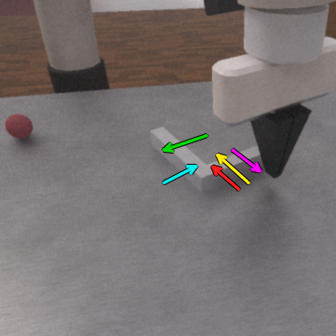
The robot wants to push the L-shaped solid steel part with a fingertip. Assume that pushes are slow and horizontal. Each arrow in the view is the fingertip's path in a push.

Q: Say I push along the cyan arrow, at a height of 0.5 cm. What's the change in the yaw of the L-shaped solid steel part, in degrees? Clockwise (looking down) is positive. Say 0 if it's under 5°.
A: 0

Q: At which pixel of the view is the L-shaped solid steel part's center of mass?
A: (201, 160)

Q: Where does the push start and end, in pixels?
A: From (163, 182) to (195, 166)
